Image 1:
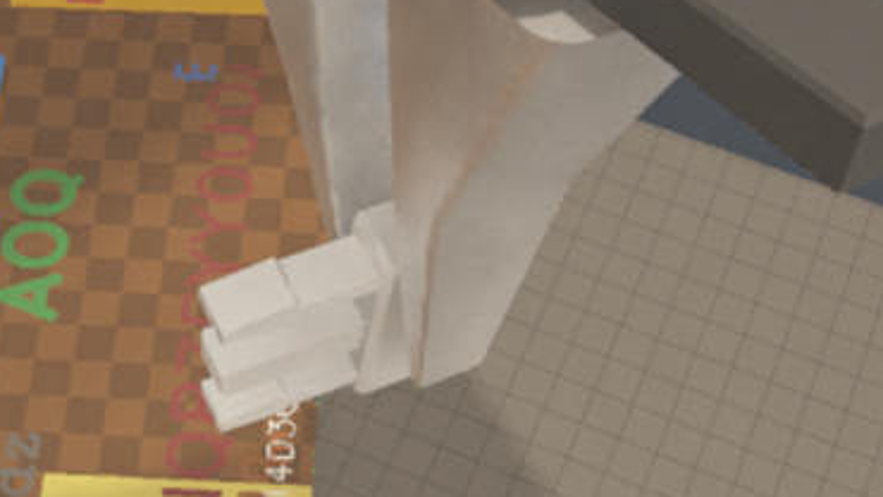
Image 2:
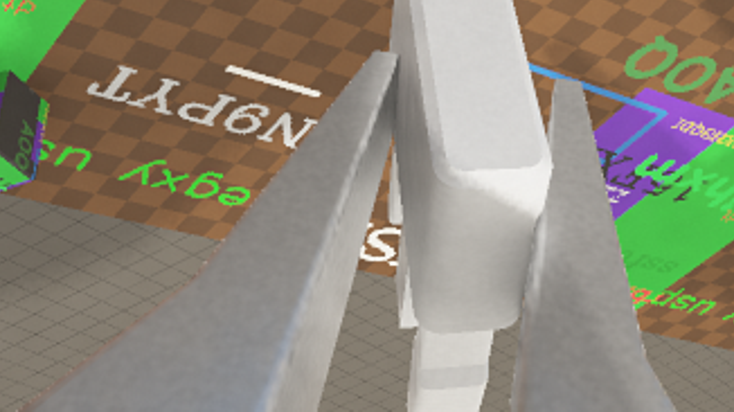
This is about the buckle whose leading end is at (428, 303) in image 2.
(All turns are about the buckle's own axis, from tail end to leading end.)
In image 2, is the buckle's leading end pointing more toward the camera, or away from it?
away

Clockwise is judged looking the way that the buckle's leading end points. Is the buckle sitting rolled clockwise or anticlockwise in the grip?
anticlockwise
